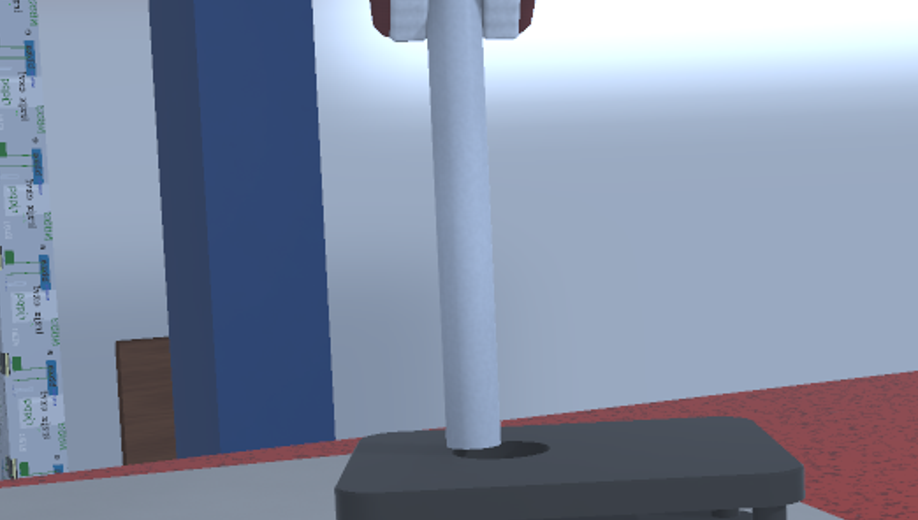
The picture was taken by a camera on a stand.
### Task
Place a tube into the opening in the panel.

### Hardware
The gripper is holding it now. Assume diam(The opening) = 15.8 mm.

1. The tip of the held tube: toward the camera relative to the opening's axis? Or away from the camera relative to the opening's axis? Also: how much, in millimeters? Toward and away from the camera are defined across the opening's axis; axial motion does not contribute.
Away, 0.5 mm
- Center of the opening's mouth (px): [501, 449]
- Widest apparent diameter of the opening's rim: 99 px
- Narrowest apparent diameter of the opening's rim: 17 px
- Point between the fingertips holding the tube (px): [451, 30]
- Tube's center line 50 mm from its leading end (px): [459, 129]
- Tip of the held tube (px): [473, 444]
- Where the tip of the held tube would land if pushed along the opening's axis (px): [474, 450]
